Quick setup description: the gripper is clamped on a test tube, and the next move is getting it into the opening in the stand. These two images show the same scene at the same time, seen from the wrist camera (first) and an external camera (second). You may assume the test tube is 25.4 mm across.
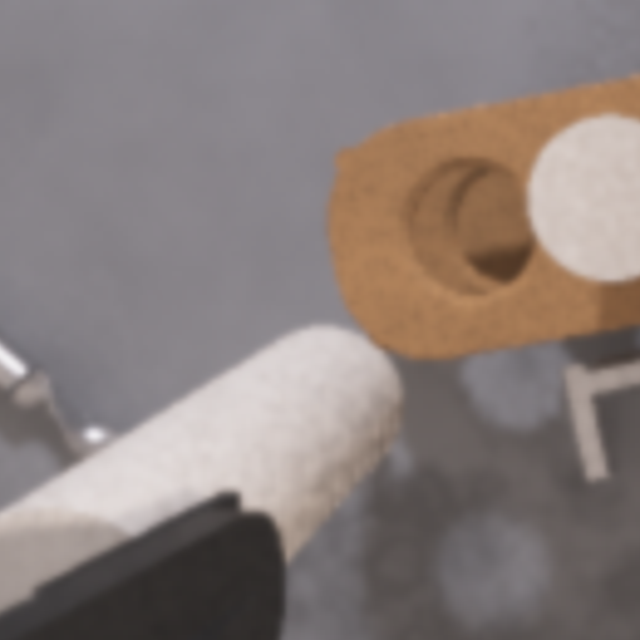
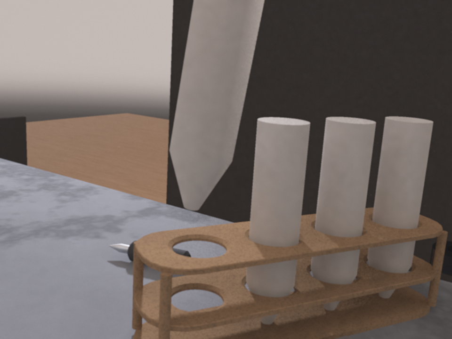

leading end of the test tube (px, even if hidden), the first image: (366, 369)
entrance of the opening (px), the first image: (471, 231)
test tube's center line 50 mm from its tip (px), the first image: (264, 455)
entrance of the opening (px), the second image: (199, 245)
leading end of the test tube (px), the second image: (191, 207)
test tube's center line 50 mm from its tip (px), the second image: (213, 87)
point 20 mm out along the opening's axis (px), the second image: (201, 205)
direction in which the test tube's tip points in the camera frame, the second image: [-0.19, 0.94, 0.29]
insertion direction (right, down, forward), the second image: [-0.06, 0.97, 0.23]
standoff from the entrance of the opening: 26.7 mm
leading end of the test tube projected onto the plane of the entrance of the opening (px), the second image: (188, 267)
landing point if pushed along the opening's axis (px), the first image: (419, 350)
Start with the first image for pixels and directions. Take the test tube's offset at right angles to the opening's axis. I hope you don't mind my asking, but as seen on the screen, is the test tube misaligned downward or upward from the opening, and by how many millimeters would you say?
Downward, 20.6 mm
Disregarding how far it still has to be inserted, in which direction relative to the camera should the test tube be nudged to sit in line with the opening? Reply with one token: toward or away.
toward
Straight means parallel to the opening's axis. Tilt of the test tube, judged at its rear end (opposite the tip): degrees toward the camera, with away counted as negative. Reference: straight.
4°
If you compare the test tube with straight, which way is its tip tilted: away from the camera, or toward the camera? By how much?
Away from the camera, 4 degrees
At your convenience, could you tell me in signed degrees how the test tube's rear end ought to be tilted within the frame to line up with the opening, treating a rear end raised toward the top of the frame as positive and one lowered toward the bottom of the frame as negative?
+7°
